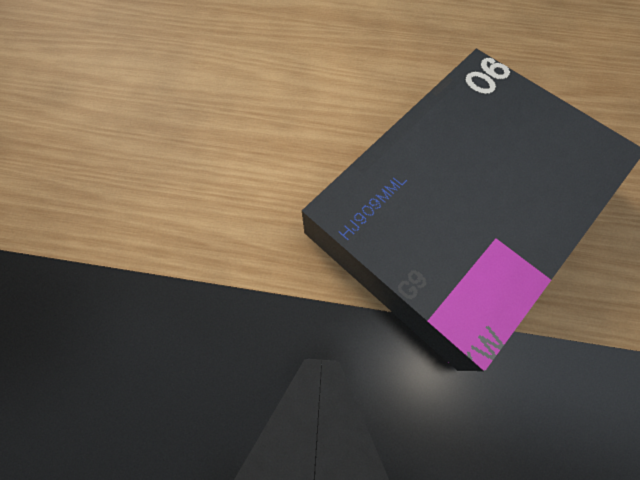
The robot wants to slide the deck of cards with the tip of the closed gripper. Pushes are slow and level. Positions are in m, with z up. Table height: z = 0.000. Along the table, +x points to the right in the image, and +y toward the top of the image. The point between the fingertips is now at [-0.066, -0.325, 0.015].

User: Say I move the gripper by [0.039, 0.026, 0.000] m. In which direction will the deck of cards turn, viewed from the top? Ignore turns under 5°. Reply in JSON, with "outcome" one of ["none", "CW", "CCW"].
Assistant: {"outcome": "CCW"}

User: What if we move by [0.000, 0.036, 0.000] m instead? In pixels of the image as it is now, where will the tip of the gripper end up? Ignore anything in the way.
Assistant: [321, 245]
